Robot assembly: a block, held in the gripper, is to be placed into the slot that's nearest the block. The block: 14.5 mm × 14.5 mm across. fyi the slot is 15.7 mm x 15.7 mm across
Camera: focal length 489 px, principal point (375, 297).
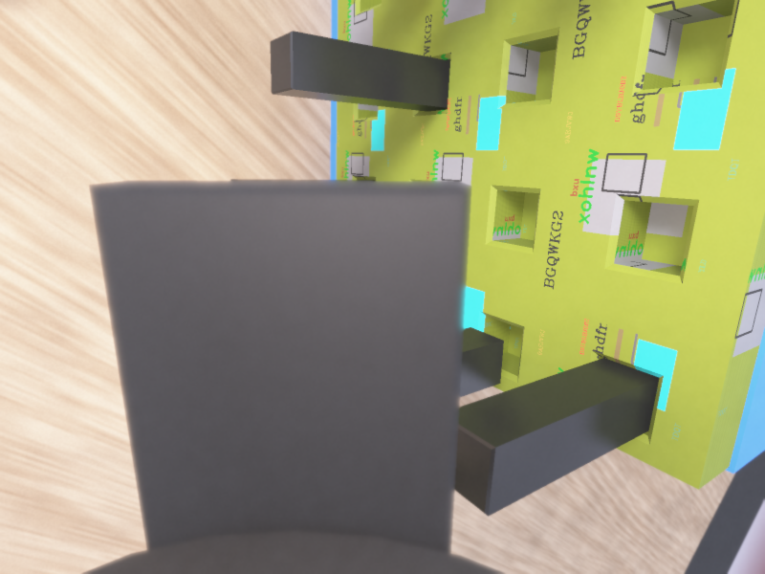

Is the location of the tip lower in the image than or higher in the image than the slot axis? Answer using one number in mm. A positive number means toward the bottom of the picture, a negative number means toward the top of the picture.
1.6
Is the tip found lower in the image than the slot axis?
Yes
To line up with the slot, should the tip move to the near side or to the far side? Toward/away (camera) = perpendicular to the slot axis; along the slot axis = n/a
Near side
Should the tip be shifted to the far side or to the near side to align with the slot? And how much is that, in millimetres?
Near side, 3.5 mm
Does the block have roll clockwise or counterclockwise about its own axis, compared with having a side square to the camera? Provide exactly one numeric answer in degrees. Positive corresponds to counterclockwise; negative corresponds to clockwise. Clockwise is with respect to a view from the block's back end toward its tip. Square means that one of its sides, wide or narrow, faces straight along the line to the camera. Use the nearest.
-31
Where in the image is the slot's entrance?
(498, 345)
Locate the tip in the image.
(486, 354)
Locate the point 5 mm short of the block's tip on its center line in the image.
(475, 357)
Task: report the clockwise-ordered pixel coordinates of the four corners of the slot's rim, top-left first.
(482, 316), (520, 329), (514, 377), (478, 360)
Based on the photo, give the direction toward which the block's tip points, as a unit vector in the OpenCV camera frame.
[0.84, -0.15, 0.52]
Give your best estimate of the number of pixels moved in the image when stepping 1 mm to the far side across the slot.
2.3
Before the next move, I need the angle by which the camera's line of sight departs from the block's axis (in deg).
48°
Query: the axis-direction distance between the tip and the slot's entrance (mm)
2.6 mm
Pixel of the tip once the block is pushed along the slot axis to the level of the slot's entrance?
(491, 352)
